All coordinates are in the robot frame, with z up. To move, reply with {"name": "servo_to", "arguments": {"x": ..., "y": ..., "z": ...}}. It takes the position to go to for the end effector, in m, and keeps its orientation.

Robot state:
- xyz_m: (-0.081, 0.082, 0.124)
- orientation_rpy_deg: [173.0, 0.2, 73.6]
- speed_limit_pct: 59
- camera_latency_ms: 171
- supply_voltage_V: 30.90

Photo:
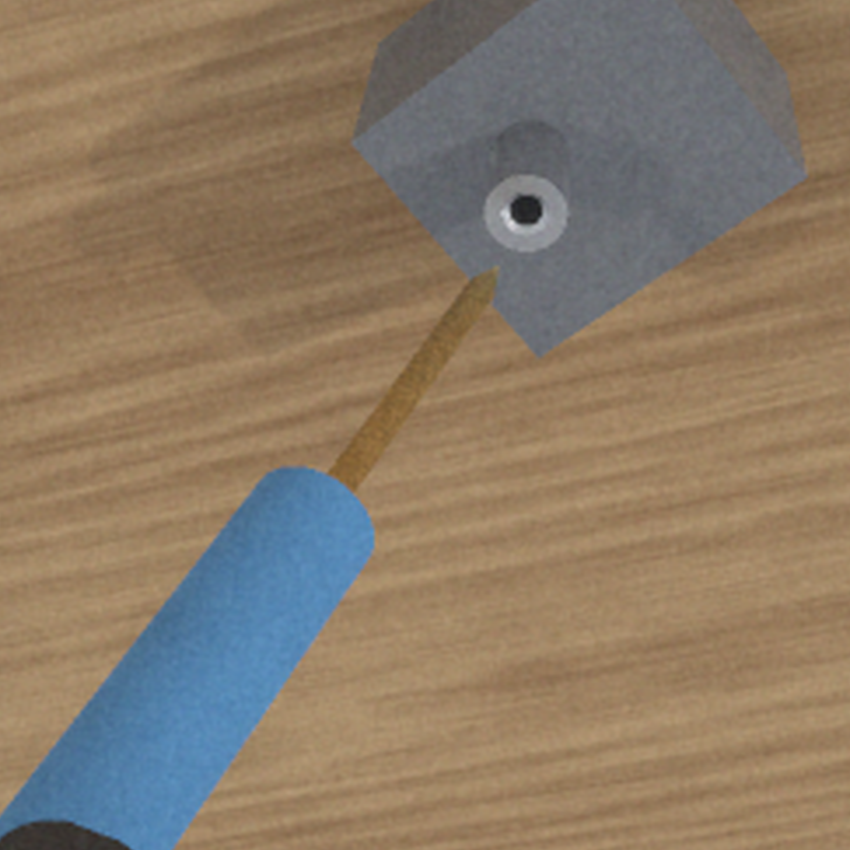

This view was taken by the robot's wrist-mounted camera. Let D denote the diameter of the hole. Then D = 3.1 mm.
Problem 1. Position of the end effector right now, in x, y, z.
(-0.081, 0.082, 0.124)
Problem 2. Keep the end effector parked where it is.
{"name": "servo_to", "arguments": {"x": -0.081, "y": 0.082, "z": 0.124}}
